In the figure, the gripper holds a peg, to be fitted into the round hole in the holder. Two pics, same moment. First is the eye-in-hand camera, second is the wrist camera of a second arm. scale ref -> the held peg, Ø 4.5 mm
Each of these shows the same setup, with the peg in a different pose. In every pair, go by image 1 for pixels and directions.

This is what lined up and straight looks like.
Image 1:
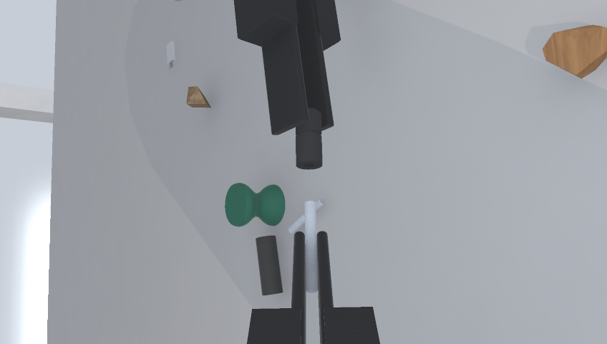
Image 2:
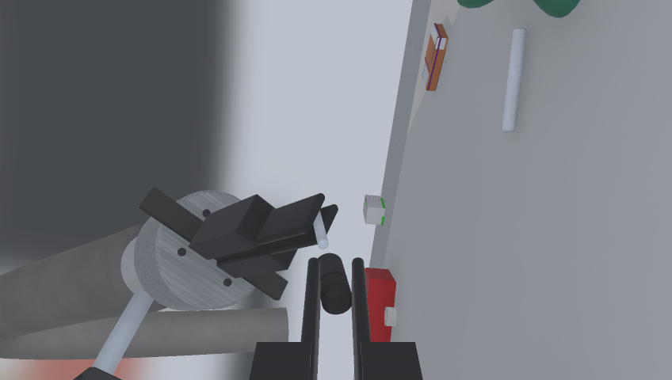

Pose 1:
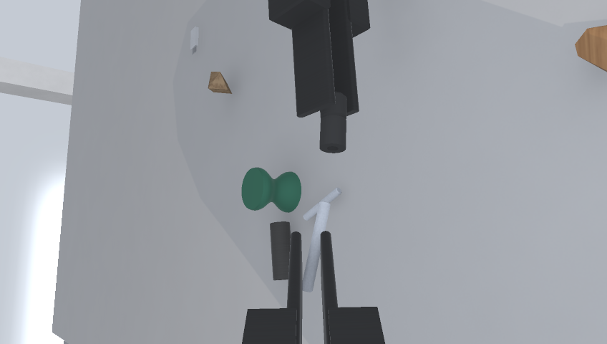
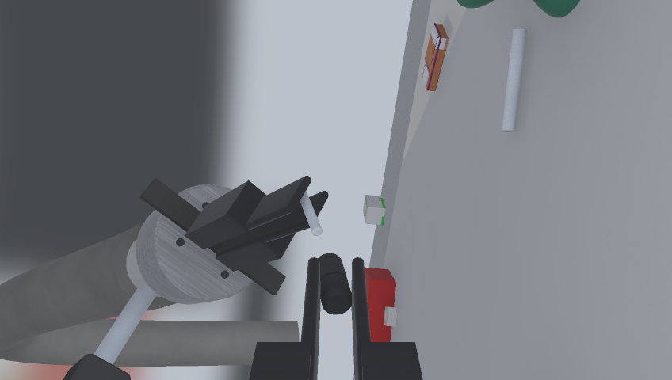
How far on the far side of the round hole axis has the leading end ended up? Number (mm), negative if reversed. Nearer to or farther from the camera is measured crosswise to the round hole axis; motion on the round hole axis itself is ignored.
0.1
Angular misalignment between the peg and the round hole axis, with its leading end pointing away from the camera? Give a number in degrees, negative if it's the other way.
0.0
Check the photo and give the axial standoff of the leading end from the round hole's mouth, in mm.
22.6 mm

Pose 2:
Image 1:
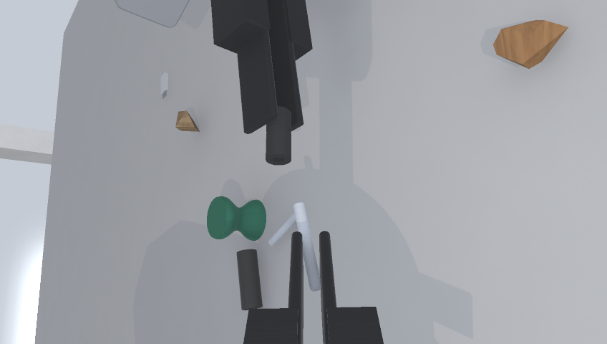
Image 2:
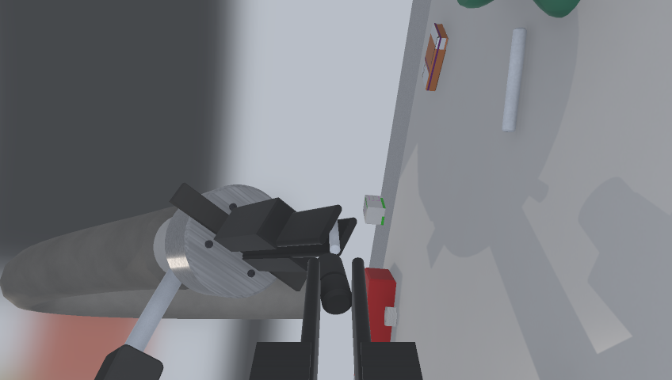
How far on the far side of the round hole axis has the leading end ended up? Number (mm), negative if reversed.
-0.9
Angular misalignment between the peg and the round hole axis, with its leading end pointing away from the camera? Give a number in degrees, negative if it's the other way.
1.3
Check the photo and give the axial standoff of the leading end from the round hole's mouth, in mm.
19.8 mm

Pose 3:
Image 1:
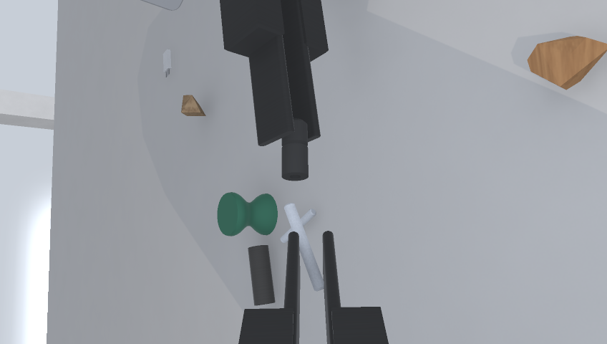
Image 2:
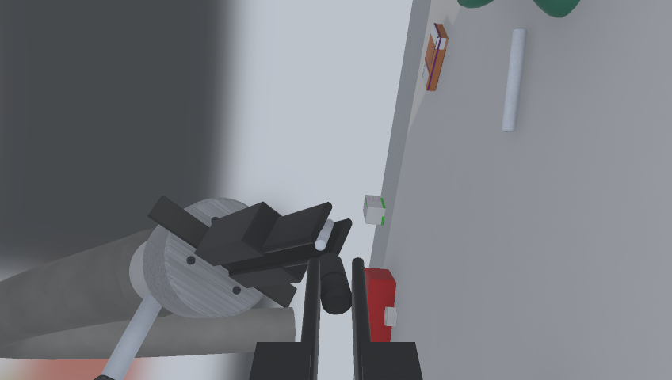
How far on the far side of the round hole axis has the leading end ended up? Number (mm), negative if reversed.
0.2
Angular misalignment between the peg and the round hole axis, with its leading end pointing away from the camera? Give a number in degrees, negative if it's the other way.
0.9
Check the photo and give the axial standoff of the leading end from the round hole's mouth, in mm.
11.4 mm

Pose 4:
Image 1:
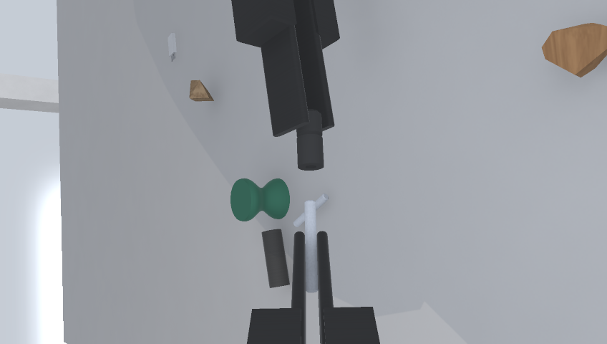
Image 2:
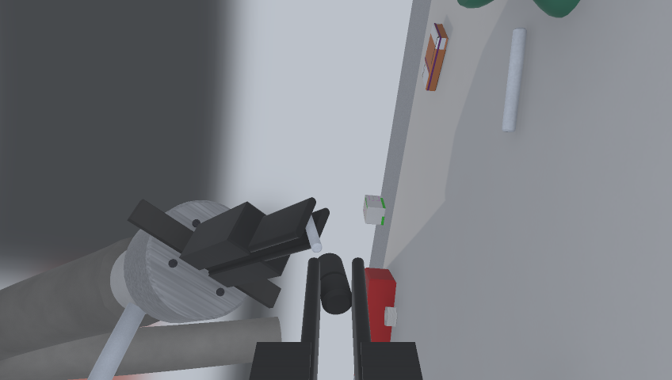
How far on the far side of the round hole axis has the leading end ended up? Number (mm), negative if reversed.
-2.9
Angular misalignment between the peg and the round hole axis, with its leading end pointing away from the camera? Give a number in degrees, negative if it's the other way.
2.5
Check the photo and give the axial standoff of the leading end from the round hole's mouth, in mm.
14.8 mm
